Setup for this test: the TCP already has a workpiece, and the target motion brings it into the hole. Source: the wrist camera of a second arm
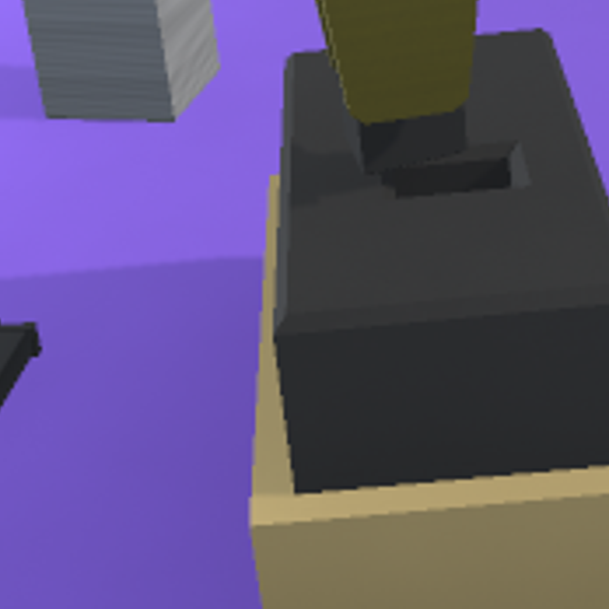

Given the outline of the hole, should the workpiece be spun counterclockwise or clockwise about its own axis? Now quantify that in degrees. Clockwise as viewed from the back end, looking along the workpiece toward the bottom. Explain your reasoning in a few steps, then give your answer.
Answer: Across its bottom, its midline runs from (360, 158) to (451, 136)
Matched to the hole, that would run from (358, 152) to (453, 143)
So it's rolled about 13° counterclockwise
Final answer: 13 degrees clockwise
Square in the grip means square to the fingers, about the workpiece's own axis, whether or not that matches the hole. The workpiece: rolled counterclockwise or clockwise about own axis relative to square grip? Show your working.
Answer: Across its bottom, its midline runs from (360, 158) to (451, 136)
Square in the fingers, that would run from (359, 156) to (452, 139)
So it's rolled about 6° counterclockwise
Final answer: Counterclockwise
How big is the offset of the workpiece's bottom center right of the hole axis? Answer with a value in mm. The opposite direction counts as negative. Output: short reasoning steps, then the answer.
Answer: Bottom at (406, 147), hole at (453, 169)
Gap along the axis ≈ 3.3 mm
Pushed straight in, it lands at (408, 170)
Its miss has a component of 45.0 px left
Scale that way ≈ 7.43 px/mm
Offset = 45.0 / 7.43 = 6.1 mm
Final answer: -6.1
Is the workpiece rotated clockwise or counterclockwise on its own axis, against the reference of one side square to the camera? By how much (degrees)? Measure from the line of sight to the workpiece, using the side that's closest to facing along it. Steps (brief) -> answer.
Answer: Across its bottom, its midline runs from (360, 158) to (451, 136)
Square to the camera, that would run from (358, 152) to (453, 143)
So it's rolled about 14° counterclockwise
Final answer: 14 degrees counterclockwise
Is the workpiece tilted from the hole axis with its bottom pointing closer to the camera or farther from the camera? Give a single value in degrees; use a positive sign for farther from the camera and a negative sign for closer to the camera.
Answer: +12
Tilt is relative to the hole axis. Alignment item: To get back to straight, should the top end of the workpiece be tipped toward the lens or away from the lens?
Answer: The top end should be tipped 12° away from the lens.
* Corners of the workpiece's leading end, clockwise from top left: (352, 142), (442, 121), (460, 152), (368, 175)
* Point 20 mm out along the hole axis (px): (442, 29)
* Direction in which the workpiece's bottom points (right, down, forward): [0.10, 0.77, 0.63]
